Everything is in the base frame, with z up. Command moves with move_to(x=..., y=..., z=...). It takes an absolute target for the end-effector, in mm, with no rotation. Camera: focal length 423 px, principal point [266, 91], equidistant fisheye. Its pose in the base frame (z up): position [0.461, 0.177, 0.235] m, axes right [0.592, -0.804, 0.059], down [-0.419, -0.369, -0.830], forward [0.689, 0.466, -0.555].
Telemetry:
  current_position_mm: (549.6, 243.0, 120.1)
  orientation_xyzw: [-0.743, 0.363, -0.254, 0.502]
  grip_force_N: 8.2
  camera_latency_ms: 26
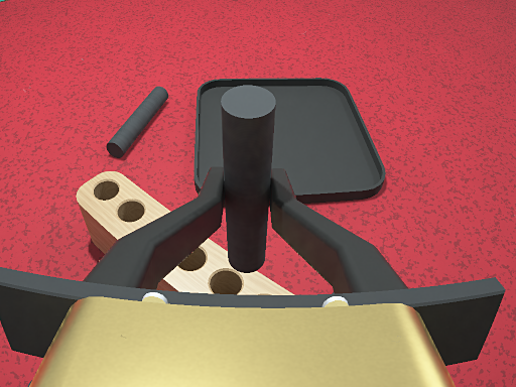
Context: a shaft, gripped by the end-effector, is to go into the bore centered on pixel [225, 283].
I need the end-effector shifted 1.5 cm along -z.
move_to(x=549.6, y=243.0, z=105.1)

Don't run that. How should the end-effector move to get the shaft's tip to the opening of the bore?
move_to(x=548.2, y=254.3, z=86.5)

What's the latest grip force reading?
8.2 N
